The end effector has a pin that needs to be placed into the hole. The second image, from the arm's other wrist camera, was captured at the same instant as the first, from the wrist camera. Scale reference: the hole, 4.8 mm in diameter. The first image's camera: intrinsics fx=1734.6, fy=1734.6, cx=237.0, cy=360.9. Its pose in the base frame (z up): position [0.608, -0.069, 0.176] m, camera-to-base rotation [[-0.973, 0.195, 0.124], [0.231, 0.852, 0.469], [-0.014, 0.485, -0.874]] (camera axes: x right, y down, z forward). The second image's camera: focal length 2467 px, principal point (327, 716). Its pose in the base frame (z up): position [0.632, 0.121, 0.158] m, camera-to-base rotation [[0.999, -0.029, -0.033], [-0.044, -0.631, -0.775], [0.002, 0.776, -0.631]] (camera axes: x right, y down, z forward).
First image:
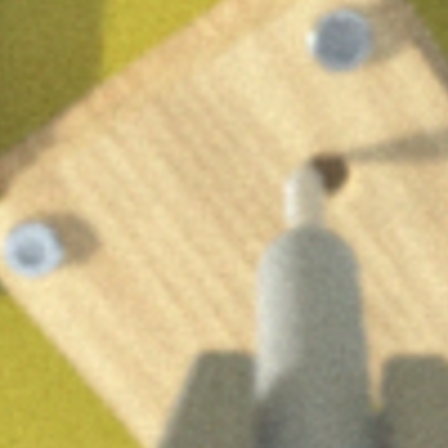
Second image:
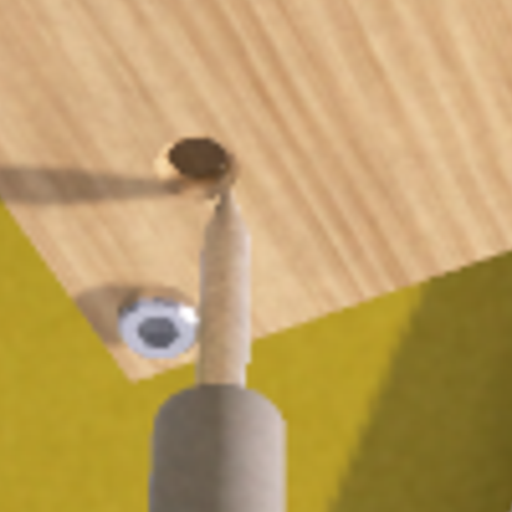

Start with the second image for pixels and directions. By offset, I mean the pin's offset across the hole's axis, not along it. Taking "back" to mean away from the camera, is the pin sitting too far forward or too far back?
too far back

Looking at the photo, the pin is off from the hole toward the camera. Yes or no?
No

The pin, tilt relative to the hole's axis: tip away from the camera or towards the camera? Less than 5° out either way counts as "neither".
neither
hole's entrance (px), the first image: (328, 178)
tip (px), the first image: (304, 164)
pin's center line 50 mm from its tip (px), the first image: (315, 406)
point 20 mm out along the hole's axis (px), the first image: (335, 261)
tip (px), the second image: (227, 191)
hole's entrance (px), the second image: (197, 168)
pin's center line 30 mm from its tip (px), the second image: (217, 472)
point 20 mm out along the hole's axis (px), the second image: (188, 348)
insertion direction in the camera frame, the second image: [0.00, -0.78, 0.63]
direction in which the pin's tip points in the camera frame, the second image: [0.00, -0.78, 0.63]
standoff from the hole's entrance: 0.2 mm
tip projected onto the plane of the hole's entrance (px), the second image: (227, 190)
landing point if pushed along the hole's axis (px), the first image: (304, 163)
